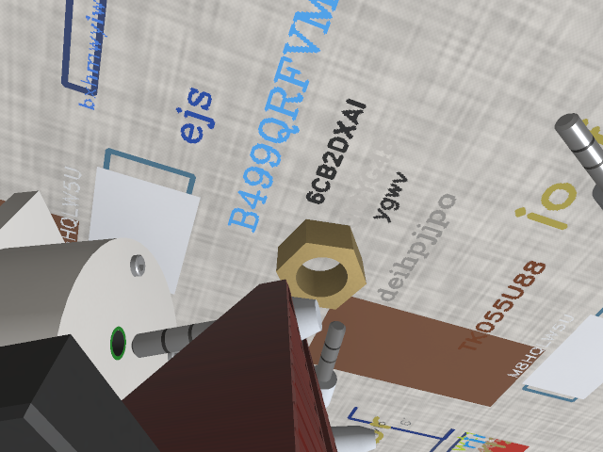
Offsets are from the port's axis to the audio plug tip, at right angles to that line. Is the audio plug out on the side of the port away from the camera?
Yes
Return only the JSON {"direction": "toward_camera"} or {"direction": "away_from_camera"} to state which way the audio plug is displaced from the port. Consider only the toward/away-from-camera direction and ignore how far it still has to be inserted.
{"direction": "away_from_camera"}
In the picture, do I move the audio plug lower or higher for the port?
Move it higher in the picture.
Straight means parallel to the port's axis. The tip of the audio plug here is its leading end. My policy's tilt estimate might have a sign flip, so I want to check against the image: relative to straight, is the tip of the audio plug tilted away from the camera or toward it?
The tip is tilted away from the camera.
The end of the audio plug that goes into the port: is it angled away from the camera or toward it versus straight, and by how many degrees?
Away from the camera, 6°
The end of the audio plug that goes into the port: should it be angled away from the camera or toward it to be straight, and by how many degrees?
Toward the camera, 6°
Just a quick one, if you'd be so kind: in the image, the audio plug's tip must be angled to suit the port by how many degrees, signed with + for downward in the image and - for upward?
-5°
